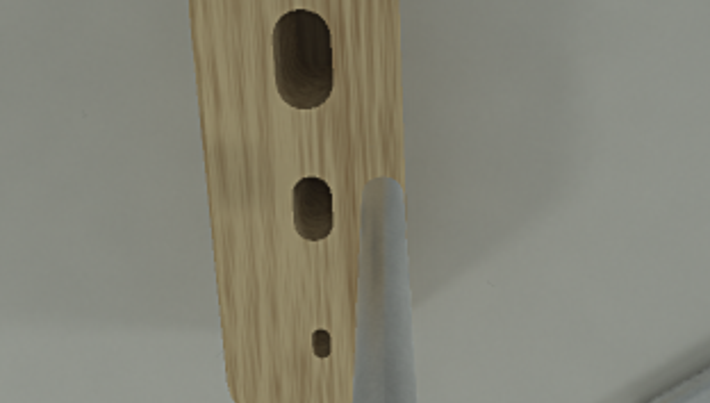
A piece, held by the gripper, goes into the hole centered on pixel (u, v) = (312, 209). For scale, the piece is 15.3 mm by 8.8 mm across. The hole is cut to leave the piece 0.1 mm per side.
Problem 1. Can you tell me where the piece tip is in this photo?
(382, 210)

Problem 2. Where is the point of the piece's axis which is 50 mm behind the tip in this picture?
(384, 330)

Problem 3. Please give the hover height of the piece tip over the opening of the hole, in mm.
15.4 mm

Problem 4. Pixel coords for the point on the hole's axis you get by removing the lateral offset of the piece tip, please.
(306, 233)

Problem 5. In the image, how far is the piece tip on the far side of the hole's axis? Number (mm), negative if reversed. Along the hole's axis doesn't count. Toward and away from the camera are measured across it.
-7.4

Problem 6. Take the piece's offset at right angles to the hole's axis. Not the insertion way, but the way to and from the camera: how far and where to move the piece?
7.4 mm farther from the camera

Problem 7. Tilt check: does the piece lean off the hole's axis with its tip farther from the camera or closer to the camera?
Closer

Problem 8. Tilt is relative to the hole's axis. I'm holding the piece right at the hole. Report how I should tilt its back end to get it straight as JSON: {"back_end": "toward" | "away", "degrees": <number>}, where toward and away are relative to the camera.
{"back_end": "toward", "degrees": 3}

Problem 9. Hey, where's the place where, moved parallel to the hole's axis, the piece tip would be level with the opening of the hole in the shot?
(383, 187)

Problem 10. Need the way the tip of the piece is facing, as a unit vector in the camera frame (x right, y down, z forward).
[0.01, -0.37, 0.93]

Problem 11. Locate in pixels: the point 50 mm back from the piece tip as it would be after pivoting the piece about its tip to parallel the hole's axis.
(379, 316)
